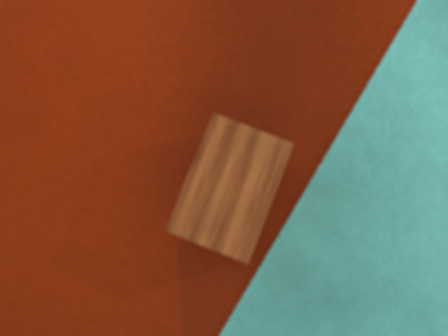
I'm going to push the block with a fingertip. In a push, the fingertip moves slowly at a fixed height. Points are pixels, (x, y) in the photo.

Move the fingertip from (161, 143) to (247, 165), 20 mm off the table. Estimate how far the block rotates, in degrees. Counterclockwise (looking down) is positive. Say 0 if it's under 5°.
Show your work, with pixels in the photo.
In the photo, it goes mostly right.
The center of mass is at (231, 190).
The push's line passes above the center of mass.
Pushing right, above the center of mass, turns it clockwise.
Answer: -42
